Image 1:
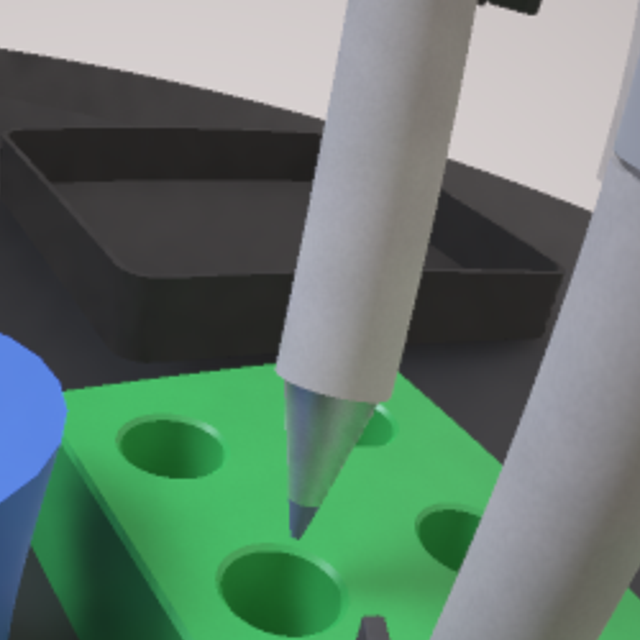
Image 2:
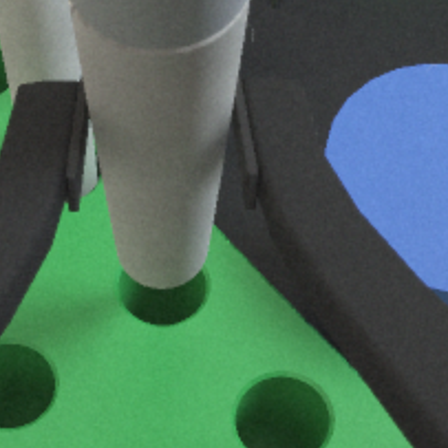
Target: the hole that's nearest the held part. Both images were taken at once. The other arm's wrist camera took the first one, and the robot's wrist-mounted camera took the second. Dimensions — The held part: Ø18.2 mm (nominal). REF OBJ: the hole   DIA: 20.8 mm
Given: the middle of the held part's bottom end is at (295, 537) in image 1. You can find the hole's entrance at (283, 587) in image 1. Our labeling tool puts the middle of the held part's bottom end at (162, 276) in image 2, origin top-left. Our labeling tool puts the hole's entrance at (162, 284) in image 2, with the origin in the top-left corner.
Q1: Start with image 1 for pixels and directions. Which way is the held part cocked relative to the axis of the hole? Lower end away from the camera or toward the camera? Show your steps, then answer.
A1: If it were straight, the held part would be seen about 52° from end-on
It's seen about 67° from end-on
Its back end leans 67 - 52 = 15° away from the camera, so its lower end points toward the camera
So: toward
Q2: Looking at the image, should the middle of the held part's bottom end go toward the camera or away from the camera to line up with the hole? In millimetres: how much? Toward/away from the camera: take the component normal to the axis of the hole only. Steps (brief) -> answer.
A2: Image 1: lower end at (295, 537), hole at (283, 587)
Image 2: lower end at (162, 276), hole at (162, 284)
Let g be the gap along the axis, d the offset away from image 1's camera, and s the offset to the right in image 1
s ≈ -0.2 mm
In image 1 it looks 8.4 mm out along the axis: 0.75 g + 0.66 d = 8.4
In image 2 it looks 1.8 mm out along the axis: 0.47 g - 0.88 d + 0.06 s = 1.8
Solving: g = 8.9 mm, d = 2.7 mm
So: toward, 2.7 mm
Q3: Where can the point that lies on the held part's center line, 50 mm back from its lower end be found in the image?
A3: (367, 231)
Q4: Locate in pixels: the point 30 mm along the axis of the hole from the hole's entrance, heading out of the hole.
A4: (323, 437)
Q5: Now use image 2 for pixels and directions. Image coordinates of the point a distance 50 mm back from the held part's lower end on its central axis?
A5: (161, 205)
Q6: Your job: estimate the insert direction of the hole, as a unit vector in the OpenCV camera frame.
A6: [0.01, 0.69, 0.73]
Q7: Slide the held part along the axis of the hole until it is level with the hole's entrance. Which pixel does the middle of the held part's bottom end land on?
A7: (162, 294)
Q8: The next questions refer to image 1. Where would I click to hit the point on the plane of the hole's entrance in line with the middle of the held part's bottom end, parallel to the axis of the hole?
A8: (284, 577)
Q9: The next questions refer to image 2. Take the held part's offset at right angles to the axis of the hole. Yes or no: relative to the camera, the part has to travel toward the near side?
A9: No
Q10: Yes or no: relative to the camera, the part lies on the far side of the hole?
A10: No
